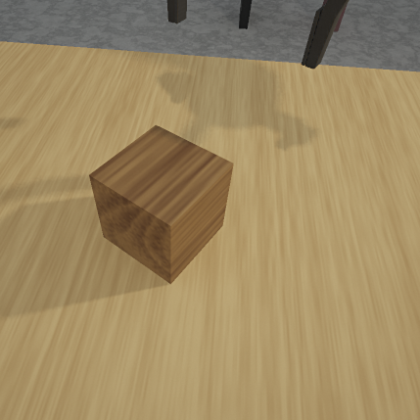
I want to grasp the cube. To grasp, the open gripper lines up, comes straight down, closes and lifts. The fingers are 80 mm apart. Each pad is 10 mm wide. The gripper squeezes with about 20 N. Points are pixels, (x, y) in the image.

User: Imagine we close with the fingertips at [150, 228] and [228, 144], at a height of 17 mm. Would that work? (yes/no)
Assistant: no
